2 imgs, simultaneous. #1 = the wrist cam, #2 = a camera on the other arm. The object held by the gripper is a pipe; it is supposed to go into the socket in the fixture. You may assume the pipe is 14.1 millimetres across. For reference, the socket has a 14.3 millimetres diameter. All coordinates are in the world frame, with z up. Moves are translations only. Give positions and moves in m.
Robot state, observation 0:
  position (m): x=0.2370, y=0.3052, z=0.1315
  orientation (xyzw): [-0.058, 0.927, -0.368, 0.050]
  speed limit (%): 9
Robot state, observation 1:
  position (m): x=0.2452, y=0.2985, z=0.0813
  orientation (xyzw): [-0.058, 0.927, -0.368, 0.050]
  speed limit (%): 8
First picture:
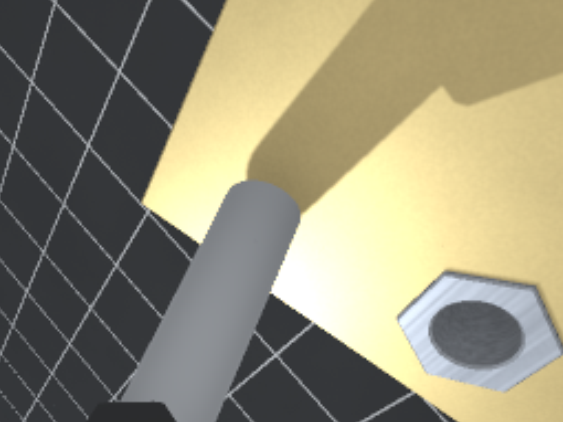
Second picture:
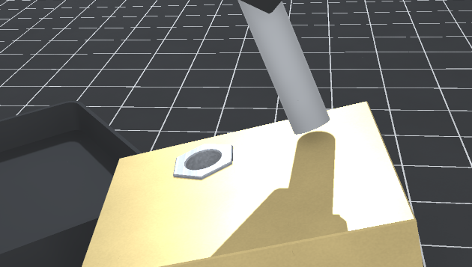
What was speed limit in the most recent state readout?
8%
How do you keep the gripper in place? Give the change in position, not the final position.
x=0.0000, y=0.0000, z=0.0000
